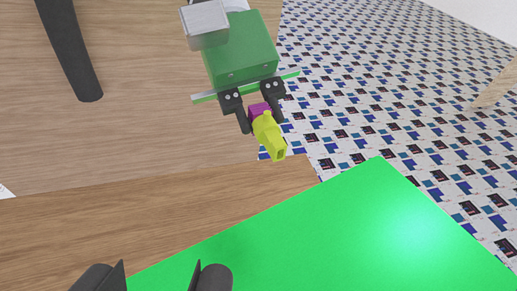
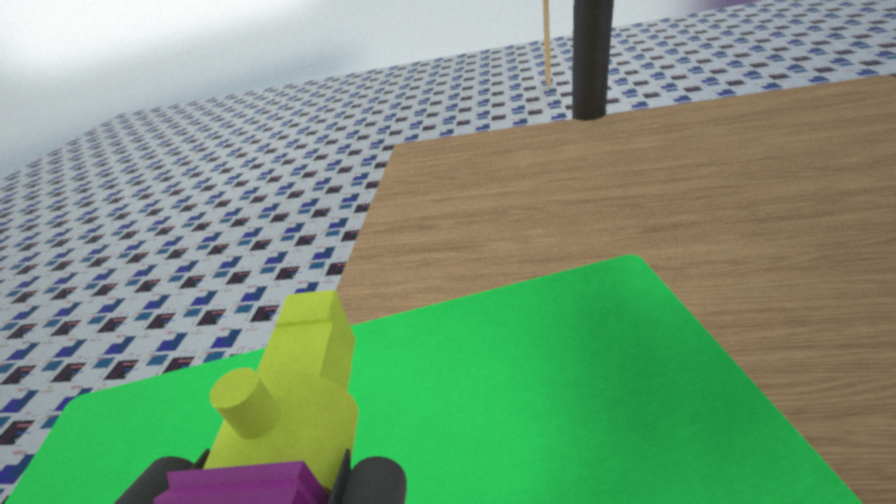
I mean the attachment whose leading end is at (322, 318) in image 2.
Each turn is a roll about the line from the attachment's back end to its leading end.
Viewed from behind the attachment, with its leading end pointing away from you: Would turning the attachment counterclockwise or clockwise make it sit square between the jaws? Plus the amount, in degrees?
Clockwise, 7°
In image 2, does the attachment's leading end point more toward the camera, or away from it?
Away
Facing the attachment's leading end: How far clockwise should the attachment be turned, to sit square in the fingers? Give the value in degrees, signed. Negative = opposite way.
-7
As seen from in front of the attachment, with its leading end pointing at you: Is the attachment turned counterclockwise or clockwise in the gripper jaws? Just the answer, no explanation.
Clockwise
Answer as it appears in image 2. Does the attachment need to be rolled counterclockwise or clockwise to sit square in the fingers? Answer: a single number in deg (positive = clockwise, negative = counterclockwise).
+7
